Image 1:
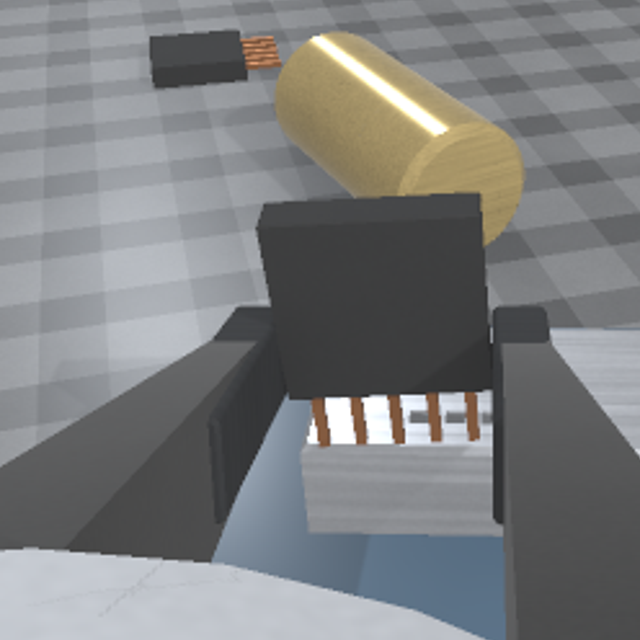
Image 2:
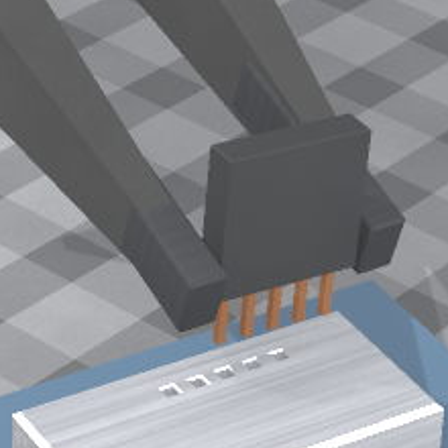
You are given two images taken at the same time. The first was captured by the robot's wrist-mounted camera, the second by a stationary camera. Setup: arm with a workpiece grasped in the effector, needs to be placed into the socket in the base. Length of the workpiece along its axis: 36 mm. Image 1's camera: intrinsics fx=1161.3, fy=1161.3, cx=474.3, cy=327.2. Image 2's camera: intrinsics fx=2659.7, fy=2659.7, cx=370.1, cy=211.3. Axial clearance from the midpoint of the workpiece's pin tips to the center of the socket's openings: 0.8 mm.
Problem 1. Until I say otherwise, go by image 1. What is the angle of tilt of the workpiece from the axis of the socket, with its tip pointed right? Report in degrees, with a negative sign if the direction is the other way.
3

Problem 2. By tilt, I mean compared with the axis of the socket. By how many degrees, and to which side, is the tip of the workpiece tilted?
3° to the right

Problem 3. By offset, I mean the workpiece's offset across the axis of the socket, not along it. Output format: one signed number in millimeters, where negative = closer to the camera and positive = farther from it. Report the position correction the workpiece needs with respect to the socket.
5.5

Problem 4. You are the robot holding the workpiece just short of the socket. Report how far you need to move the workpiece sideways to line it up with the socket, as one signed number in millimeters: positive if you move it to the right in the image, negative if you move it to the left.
+12.8 mm

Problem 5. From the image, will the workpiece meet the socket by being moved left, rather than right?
No
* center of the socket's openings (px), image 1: (491, 417)
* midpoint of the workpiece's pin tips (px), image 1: (399, 440)
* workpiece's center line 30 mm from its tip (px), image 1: (374, 249)
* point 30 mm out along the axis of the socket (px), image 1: (492, 229)
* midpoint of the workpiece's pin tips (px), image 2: (271, 327)
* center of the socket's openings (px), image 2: (226, 372)
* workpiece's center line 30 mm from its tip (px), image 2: (288, 167)
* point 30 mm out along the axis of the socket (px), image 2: (233, 214)
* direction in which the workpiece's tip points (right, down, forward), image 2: [-0.11, 0.86, 0.50]
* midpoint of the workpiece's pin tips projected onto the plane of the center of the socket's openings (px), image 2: (271, 331)
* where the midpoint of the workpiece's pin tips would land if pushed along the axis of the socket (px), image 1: (399, 445)
